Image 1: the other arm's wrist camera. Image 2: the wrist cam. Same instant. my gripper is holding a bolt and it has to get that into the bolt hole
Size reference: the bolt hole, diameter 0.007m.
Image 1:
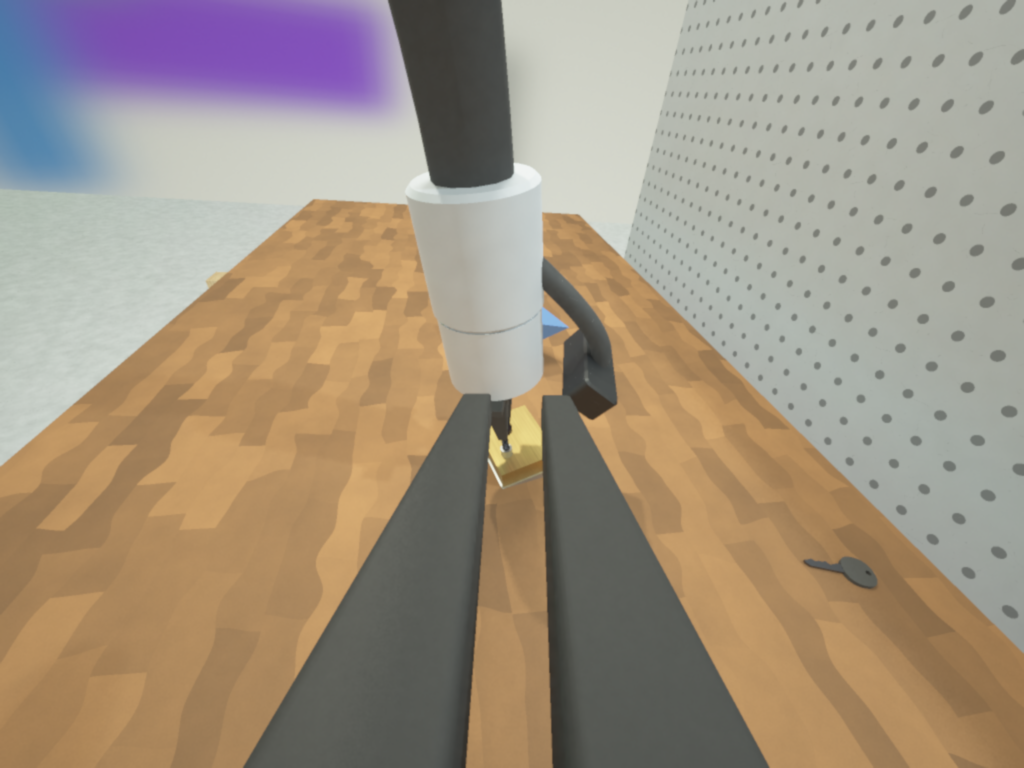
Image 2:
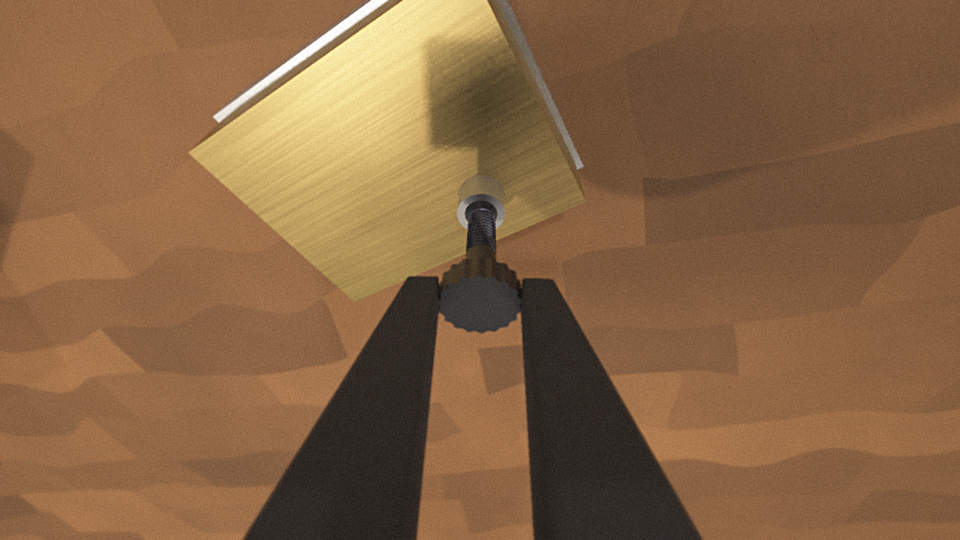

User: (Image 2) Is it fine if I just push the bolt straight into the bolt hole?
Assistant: Yes. It's lined up and straight, so guide it straight in.
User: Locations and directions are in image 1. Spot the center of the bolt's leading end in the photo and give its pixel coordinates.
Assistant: [505, 447]
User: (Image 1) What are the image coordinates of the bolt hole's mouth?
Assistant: [506, 447]
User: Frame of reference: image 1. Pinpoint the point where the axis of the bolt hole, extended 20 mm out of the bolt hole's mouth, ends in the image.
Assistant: [504, 432]
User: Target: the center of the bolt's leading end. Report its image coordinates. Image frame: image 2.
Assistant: [481, 219]
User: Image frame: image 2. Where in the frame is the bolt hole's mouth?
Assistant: [481, 214]
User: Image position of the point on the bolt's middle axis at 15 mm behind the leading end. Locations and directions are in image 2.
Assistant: [480, 267]
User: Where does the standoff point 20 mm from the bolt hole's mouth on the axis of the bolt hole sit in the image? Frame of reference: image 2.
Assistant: [479, 279]
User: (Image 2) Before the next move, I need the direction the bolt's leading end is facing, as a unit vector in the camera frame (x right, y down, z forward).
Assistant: [0.02, -0.68, 0.73]
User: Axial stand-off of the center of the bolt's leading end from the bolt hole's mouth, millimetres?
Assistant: 1.3 mm
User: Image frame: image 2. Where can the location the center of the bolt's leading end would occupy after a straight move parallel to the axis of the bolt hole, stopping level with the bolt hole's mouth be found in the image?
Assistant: [481, 215]
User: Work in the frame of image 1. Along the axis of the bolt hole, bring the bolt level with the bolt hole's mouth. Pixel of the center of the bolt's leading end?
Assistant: [505, 448]
